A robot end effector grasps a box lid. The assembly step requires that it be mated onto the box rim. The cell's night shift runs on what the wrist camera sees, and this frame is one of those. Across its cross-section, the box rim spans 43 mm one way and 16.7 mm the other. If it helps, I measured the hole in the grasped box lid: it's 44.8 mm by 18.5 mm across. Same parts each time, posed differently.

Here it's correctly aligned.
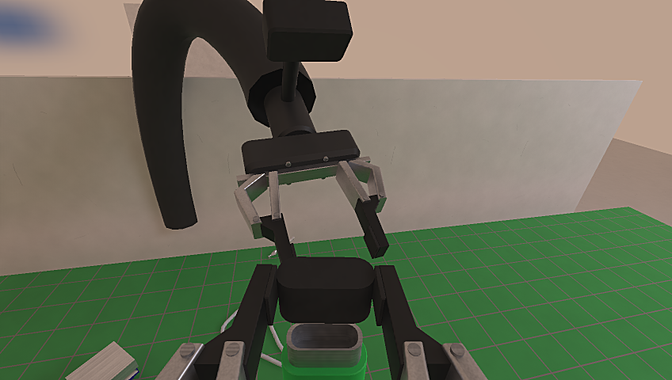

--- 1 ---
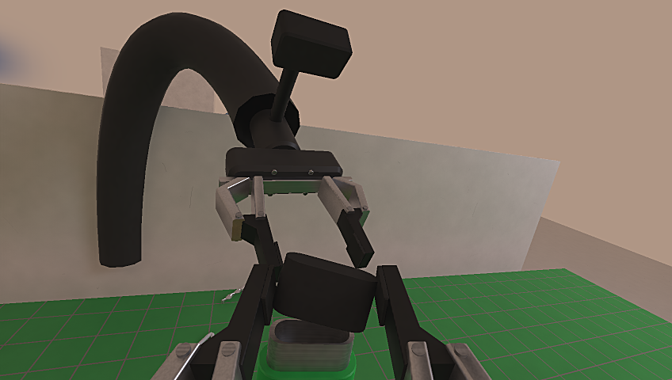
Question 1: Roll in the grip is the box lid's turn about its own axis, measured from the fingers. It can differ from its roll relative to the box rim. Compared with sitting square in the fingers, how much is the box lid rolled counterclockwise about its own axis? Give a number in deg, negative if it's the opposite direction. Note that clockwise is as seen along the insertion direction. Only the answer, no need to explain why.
3.7
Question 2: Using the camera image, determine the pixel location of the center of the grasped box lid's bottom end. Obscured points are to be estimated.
[318, 314]
